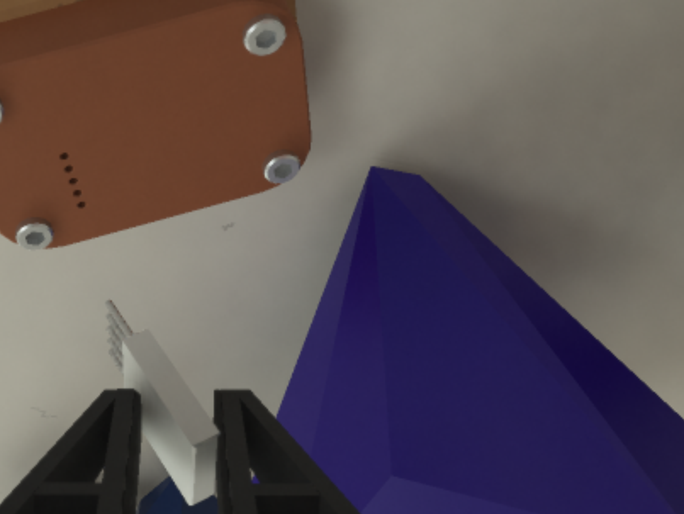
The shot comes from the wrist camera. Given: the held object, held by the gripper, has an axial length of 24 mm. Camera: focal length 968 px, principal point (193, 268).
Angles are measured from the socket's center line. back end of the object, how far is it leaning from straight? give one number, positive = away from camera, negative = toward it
+3°
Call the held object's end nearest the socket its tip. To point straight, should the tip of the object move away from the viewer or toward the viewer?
away
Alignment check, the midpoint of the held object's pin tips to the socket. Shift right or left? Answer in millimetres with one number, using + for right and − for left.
-1.0
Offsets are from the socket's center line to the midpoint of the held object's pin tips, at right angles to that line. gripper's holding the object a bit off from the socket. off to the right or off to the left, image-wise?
to the right
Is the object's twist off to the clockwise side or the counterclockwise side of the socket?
clockwise
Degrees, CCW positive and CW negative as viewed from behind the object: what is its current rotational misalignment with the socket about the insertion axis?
-11°
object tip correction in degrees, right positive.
18
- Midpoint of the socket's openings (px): (73, 181)
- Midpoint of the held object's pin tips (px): (109, 327)
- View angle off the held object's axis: 56°
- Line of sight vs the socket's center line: 42°
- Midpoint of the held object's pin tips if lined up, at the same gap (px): (102, 329)
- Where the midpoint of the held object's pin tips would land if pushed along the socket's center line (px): (80, 179)
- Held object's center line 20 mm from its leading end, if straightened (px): (135, 458)
